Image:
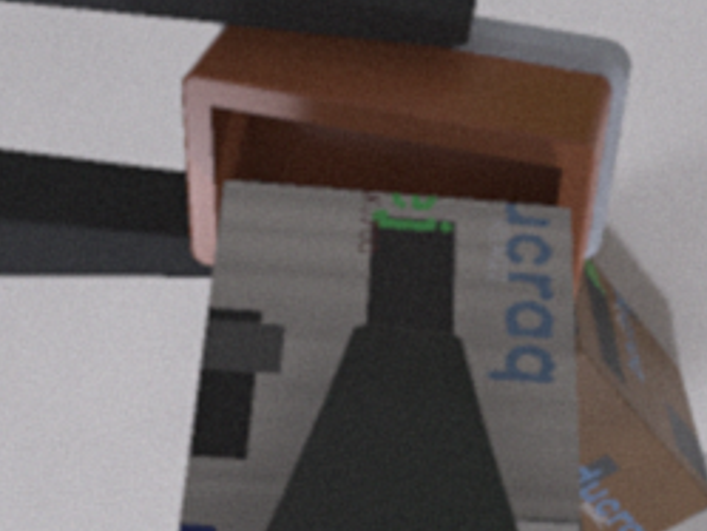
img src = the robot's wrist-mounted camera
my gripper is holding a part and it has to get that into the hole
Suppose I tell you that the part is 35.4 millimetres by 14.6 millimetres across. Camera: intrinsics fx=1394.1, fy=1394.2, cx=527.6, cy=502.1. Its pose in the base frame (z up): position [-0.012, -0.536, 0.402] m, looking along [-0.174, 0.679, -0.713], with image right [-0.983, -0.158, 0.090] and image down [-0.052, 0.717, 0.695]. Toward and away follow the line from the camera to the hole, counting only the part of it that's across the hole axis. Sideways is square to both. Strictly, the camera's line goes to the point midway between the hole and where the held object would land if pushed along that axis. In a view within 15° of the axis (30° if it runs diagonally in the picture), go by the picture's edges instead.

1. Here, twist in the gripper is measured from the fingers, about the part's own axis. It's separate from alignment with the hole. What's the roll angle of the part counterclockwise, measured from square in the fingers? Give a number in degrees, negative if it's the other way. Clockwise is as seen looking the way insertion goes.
2
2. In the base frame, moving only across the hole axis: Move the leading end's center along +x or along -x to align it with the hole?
+x
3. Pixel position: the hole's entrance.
[382, 208]
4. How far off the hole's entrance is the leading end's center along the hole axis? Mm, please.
5.7 mm
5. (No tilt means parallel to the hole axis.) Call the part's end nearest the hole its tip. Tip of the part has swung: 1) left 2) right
1
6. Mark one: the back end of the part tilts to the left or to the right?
right
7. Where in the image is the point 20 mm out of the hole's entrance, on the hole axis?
[334, 309]
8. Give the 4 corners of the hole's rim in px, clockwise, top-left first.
[209, 104], [562, 167], [543, 304], [216, 244]
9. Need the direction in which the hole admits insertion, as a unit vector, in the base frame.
[-0.25, 0.00, -0.97]
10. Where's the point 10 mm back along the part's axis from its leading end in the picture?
[393, 314]
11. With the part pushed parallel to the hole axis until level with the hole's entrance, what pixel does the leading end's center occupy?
[408, 213]
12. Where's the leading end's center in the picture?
[396, 240]
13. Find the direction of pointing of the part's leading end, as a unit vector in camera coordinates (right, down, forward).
[-0.01, -0.86, 0.51]
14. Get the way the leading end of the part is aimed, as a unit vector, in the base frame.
[-0.03, -0.27, -0.96]
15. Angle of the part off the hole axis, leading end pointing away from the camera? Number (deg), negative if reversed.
-13
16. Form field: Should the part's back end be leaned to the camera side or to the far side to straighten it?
The back end should be leaned 13° to the camera side.
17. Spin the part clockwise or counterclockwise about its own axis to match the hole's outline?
counterclockwise
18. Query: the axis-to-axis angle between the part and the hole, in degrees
20 deg
